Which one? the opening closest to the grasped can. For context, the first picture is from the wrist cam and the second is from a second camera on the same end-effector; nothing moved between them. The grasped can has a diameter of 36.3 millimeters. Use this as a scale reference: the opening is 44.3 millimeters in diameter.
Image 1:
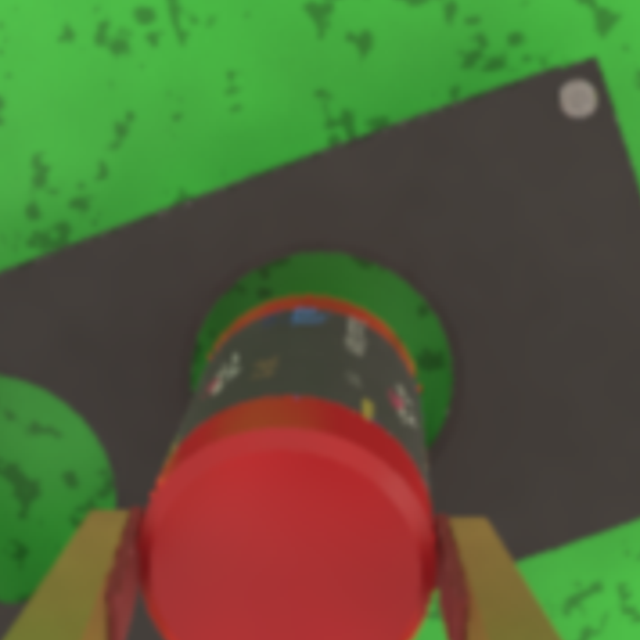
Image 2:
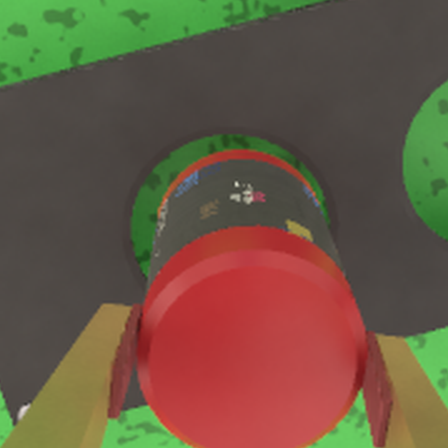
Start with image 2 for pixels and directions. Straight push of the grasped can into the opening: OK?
Yes. It's lined up and straight, so slide it straight in.
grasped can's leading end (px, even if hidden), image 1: [310, 398]
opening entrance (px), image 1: [321, 382]
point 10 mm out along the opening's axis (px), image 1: [319, 401]
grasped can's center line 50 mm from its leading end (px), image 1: [293, 516]
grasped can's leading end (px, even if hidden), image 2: [239, 226]
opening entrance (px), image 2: [230, 231]
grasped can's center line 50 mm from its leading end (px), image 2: [248, 317]
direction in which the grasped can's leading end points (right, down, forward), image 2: [-0.07, -0.26, 0.96]
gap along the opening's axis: 2 mm
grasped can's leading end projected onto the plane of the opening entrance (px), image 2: [239, 223]
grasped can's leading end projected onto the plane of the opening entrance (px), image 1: [310, 393]
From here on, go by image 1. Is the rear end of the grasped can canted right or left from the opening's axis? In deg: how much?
left, 1°
